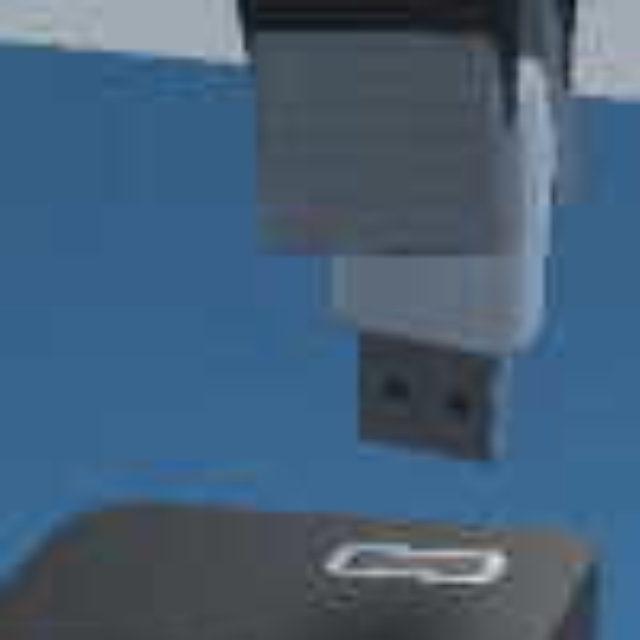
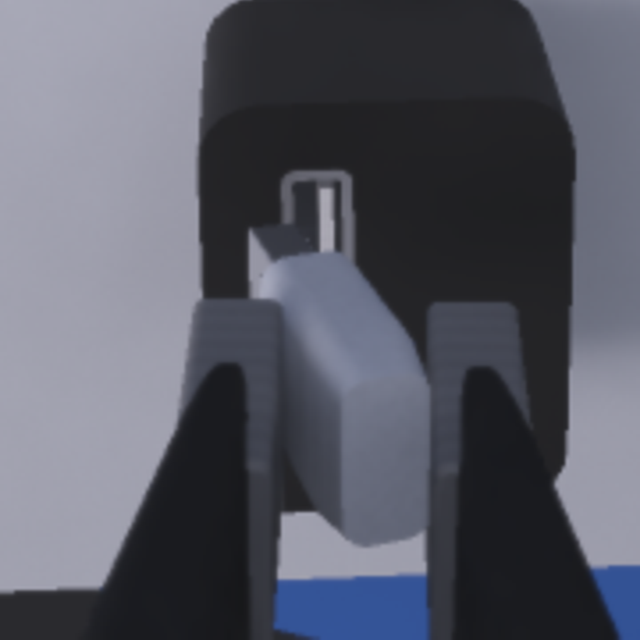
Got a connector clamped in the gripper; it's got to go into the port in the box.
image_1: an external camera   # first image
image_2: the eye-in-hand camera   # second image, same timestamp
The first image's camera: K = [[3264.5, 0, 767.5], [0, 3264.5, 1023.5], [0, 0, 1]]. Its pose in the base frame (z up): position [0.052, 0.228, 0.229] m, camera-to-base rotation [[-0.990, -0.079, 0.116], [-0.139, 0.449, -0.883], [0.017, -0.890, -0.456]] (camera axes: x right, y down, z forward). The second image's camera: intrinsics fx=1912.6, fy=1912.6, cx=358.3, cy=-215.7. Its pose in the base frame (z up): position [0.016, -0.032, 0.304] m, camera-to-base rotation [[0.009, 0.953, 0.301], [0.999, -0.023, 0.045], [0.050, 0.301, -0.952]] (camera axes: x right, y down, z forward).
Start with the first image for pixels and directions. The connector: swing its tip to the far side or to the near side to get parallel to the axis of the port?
Near side
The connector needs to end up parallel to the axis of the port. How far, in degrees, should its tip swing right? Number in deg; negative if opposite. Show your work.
Tip at [430, 441]
10 mm back along its center line: [436, 338]
If it were straight, that would be at [427, 324]
The difference has a component of 8.7 px right
At about 12.14 px/mm, that's 8.7 / 12.14 = 0.7 mm
Its tail end leans asin(0.7 / 10) = 4° that way, so its tip points left
Answer: 4
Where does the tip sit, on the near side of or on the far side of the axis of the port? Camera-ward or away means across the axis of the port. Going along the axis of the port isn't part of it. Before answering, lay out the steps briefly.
The first image: tip at [430, 441], port at [416, 563]
The second image: tip at [272, 284], port at [317, 235]
Let g be the gap along the axis, d the offset away from the first image's camera, and s the offset to the right in the first image
s ≈ 1.5 mm
In the first image it looks 10.3 mm out along the axis: 0.95 g + 0.33 d = 10.3
In the second image it looks -4.5 mm across the axis (right is positive): -0.98 d - 0.21 s = -4.5
Solving: g = 9.4 mm, d = 4.3 mm
Answer: Far side
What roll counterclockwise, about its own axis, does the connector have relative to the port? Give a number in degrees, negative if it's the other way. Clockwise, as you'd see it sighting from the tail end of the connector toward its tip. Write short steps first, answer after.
Across its tip, its midline runs from [362, 427] to [500, 454]
Matched to the port, that would run from [361, 427] to [500, 454]
So it's rolled about 1° clockwise
Answer: -1
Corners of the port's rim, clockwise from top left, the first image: [352, 550], [494, 559], [481, 577], [337, 568]
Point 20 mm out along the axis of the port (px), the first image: [408, 330]
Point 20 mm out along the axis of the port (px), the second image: [324, 353]
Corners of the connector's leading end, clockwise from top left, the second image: [247, 227], [294, 221], [296, 341], [250, 348]
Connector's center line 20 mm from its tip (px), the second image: [333, 379]
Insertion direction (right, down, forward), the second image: [-0.05, -0.30, 0.95]
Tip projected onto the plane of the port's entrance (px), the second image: [271, 232]
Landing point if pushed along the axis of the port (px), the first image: [434, 547]
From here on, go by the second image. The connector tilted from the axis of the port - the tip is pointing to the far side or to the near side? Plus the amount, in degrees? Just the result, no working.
8 deg to the far side
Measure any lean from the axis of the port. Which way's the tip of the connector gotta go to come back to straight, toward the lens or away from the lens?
Toward
